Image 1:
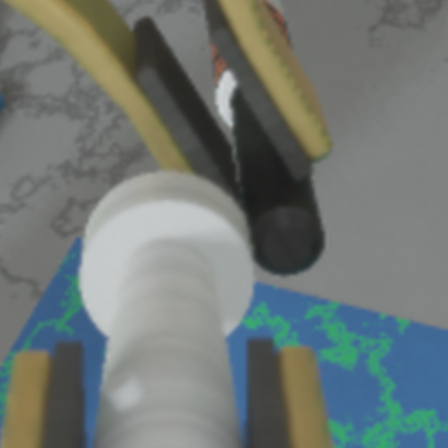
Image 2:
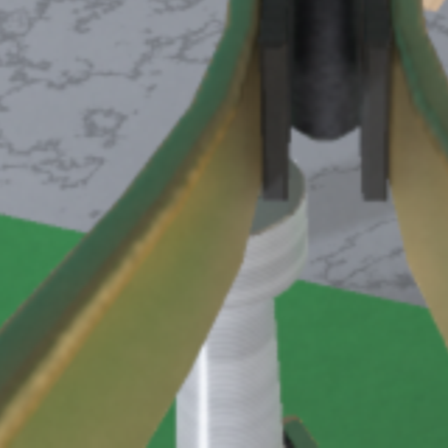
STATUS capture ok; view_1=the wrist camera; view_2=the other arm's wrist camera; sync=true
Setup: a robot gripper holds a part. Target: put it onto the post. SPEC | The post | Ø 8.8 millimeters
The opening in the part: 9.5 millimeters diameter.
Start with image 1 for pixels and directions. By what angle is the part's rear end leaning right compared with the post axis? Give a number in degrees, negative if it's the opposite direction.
0
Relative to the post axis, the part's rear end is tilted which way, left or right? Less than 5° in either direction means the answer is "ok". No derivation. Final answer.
ok
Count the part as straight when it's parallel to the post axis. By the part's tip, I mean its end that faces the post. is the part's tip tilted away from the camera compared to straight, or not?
yes
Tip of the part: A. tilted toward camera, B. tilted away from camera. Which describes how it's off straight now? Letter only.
B
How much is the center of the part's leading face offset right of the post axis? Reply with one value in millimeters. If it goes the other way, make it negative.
-13
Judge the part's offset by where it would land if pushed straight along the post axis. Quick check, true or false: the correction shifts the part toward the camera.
False
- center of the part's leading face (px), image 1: (167, 247)
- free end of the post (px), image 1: (287, 247)
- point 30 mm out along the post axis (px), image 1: (312, 383)
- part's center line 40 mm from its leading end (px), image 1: (167, 432)
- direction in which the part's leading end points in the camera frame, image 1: [0.00, -0.35, 0.94]
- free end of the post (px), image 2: (325, 127)
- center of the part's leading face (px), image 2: (221, 185)
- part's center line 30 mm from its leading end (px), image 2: (229, 410)
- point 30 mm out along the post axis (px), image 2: (325, 341)
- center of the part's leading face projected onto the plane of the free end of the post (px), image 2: (221, 169)
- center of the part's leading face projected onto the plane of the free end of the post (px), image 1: (166, 239)
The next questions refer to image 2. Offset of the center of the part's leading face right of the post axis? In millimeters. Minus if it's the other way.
-12
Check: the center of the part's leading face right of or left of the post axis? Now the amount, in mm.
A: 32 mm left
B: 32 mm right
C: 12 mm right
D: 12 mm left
D
